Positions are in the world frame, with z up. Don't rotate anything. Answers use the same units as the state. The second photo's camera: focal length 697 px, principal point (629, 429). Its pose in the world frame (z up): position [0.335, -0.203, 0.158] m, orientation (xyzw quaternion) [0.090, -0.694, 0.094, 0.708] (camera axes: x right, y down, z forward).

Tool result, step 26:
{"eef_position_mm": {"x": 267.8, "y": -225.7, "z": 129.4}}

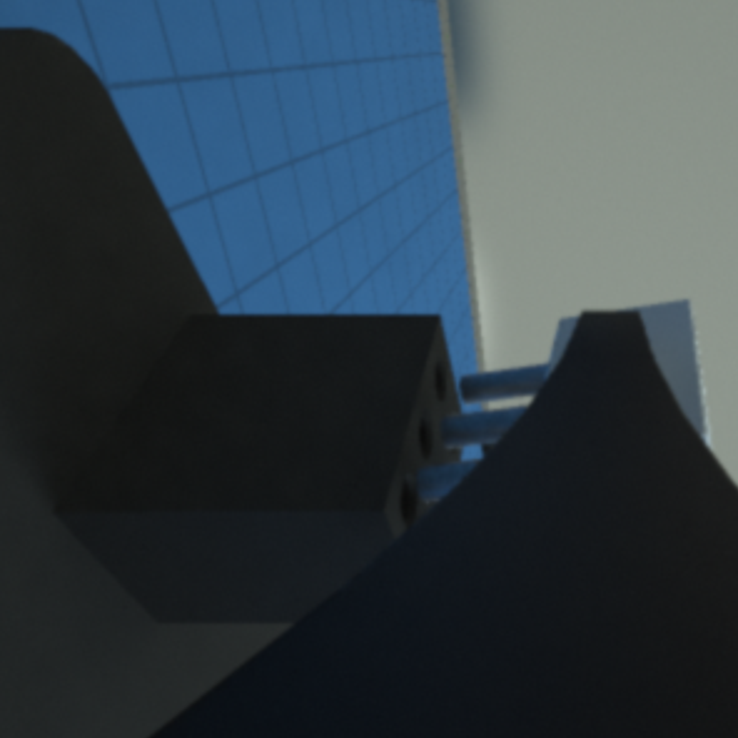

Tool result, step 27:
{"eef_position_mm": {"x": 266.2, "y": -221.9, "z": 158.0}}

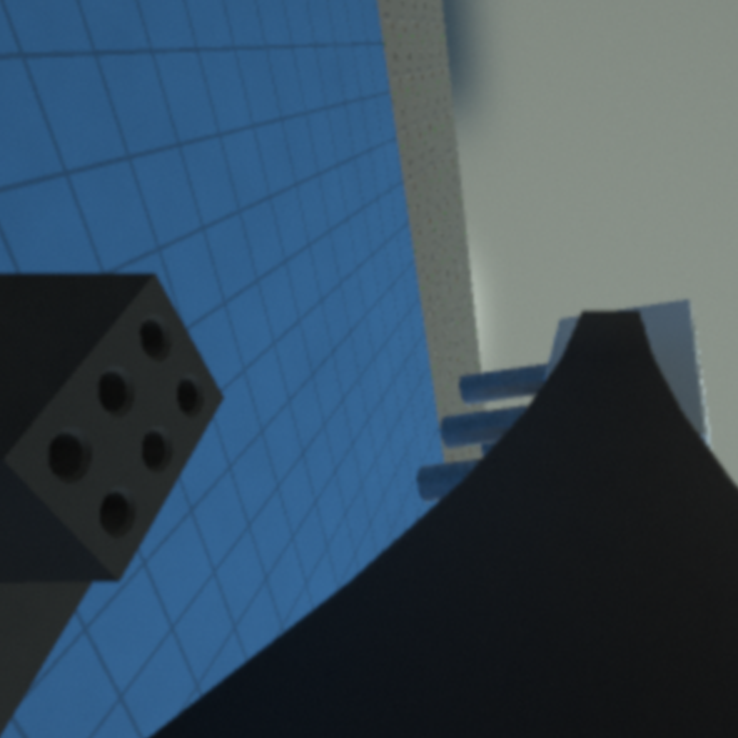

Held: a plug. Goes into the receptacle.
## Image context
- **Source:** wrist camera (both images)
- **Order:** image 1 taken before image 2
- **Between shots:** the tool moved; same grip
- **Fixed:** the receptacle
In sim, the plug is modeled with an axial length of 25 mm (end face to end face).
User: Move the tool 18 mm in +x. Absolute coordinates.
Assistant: {"x": 284.2, "y": -221.9, "z": 158.0}
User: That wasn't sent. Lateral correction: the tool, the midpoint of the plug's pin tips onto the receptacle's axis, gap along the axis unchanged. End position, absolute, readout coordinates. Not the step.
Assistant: {"x": 268.4, "y": -225.9, "z": 158.0}
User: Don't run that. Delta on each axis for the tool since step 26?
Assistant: {"x": -1.6, "y": 3.8, "z": 28.6}
